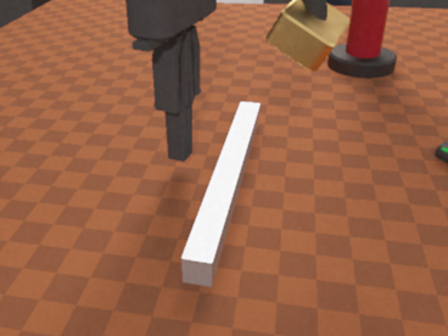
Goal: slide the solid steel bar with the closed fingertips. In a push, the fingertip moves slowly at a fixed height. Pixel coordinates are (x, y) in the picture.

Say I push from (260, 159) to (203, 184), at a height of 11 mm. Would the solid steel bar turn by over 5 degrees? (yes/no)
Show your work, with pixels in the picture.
In the picture, it goes mostly left.
The center of mass is at (229, 172).
The push's line passes through the center of mass.
Pushing left, through the center of mass, slides it with almost no turn.
Answer: no
